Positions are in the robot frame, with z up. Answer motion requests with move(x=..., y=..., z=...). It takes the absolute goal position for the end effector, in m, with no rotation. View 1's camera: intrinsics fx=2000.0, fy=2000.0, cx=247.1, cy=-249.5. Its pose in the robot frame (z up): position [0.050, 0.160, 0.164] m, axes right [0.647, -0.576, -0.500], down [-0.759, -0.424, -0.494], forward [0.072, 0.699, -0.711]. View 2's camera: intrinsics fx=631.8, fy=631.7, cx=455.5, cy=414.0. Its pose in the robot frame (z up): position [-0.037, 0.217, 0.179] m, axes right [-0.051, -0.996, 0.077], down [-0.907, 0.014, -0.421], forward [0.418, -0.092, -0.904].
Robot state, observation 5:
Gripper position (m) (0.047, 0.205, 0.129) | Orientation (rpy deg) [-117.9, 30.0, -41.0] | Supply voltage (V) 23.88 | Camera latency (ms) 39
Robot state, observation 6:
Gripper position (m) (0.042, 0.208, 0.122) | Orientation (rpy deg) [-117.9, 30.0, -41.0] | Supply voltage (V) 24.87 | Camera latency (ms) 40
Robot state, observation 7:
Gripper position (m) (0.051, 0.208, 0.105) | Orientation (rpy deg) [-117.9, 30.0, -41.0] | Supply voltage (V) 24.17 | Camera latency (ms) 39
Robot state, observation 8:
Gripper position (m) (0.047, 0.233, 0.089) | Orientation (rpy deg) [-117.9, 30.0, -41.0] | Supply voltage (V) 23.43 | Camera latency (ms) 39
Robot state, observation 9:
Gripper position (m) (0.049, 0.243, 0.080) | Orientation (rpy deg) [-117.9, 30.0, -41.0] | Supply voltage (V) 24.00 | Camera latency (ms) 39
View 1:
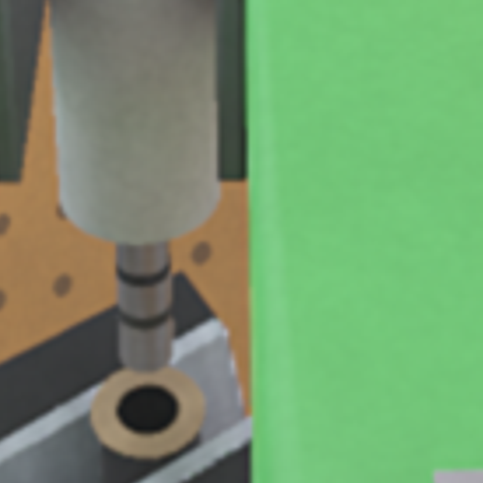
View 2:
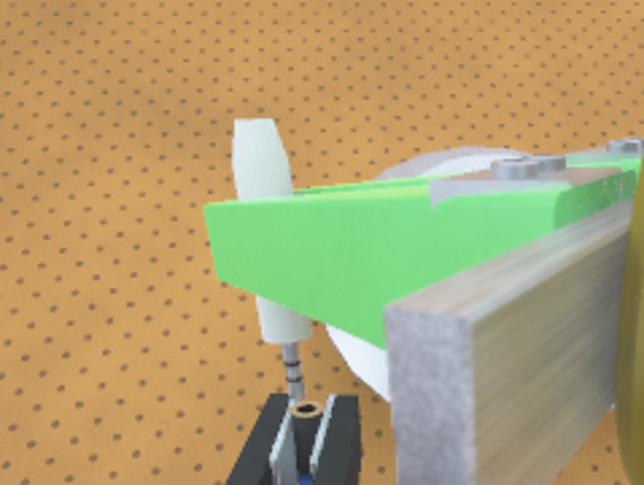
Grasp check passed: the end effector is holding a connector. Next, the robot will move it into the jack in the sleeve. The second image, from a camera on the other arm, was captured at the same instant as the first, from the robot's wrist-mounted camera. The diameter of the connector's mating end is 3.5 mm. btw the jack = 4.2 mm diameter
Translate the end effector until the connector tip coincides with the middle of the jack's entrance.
move(x=0.047, y=0.241, z=0.079)
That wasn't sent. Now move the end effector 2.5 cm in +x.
move(x=0.074, y=0.243, z=0.080)
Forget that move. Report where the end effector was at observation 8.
(0.047, 0.233, 0.089)
